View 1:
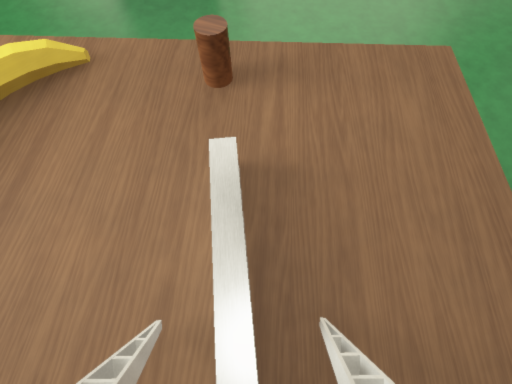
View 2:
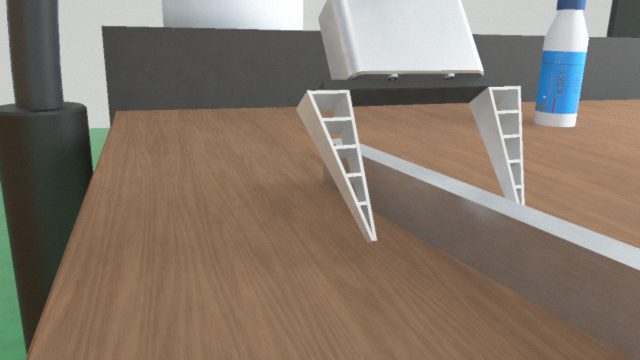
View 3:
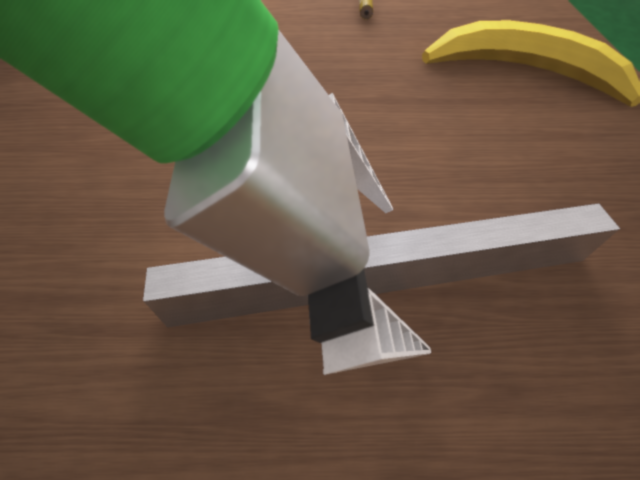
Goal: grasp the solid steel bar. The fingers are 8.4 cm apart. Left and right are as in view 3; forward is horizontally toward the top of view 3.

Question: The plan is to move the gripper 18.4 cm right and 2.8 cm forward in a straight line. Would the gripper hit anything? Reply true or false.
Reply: false
